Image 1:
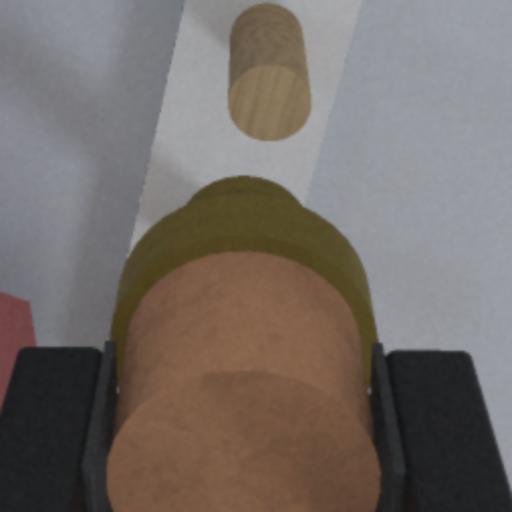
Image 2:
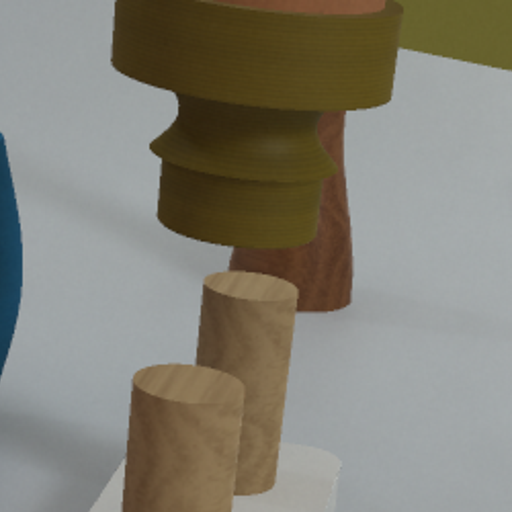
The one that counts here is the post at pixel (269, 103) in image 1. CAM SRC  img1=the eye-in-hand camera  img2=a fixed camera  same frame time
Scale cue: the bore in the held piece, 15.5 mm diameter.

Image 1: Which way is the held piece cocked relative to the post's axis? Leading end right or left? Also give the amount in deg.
0.0 degrees

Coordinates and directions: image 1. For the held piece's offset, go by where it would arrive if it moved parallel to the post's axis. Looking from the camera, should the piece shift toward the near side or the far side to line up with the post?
Near side

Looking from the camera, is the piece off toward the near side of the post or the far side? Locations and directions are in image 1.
Far side

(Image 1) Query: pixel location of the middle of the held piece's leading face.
(243, 234)

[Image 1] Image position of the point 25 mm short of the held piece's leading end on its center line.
(243, 323)

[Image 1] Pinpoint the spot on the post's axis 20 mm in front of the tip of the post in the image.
(272, 157)

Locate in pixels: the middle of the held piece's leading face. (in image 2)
(236, 226)

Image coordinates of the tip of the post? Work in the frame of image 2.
(251, 285)

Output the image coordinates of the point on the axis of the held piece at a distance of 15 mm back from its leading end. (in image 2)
(248, 117)

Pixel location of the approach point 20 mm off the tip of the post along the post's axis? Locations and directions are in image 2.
(265, 154)

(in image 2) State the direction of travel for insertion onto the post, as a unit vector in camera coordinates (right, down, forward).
[-0.13, 0.90, 0.41]

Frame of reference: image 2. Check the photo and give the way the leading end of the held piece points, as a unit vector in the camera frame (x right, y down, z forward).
[-0.13, 0.90, 0.41]

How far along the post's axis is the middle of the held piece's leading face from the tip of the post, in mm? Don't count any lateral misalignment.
13.5 mm

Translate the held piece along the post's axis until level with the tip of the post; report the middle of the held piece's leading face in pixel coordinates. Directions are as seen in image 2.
(227, 319)

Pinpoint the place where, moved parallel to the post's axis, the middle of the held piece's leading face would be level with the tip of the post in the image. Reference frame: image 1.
(243, 194)

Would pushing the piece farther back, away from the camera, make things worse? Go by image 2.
No
